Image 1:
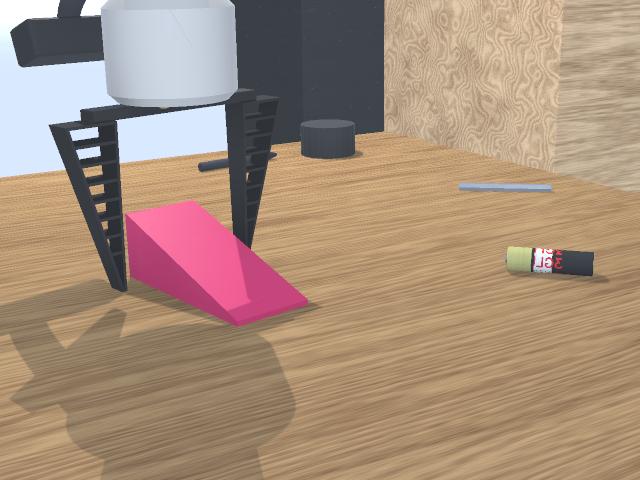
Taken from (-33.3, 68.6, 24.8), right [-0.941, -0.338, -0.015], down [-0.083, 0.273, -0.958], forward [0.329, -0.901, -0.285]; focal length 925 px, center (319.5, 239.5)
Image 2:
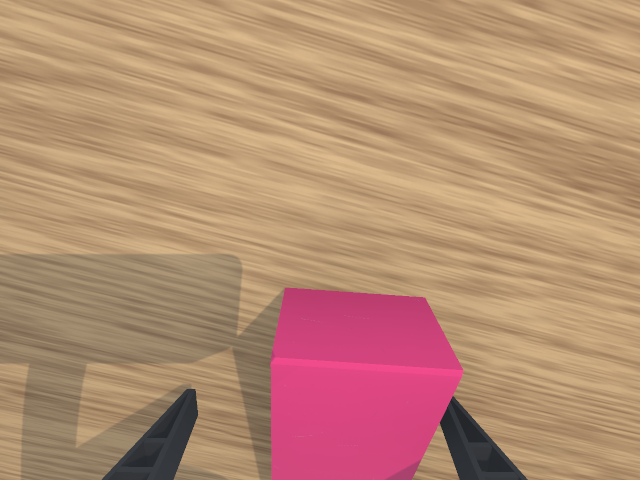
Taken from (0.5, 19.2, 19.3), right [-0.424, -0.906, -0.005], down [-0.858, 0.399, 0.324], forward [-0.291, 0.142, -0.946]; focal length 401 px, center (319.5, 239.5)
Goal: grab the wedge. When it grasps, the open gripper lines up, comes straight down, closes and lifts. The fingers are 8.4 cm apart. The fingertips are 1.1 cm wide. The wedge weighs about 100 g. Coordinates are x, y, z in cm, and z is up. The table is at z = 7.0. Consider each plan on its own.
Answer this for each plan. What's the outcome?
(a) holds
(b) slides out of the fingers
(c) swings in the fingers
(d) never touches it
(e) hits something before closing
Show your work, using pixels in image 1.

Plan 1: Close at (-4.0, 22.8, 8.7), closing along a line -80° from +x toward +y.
Open fingertips: (95, 271) and (147, 230)
Their height above the table: 1.7 cm
Way in: clear.
The fingers overlap it by 2.3 cm from their tips.
They meet a corner or a slope.
That's too steep for friction to hold.
Answer: b

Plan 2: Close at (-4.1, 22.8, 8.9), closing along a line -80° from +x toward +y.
Open fingertips: (97, 267) and (148, 226)
Their height above the table: 1.9 cm
Way in: clear.
The fingers overlap it by 2.0 cm from their tips.
They meet a corner or a slope.
That's too steep for friction to hold.
Answer: b

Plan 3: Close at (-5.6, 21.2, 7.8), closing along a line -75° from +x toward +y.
Open fingertips: (142, 280) and (176, 238)
Their height above the table: 0.8 cm
Way in: clear.
The fingers overlap it by 3.2 cm from their tips.
They meet a corner or a slope.
That's too steep for friction to hold.
Answer: b
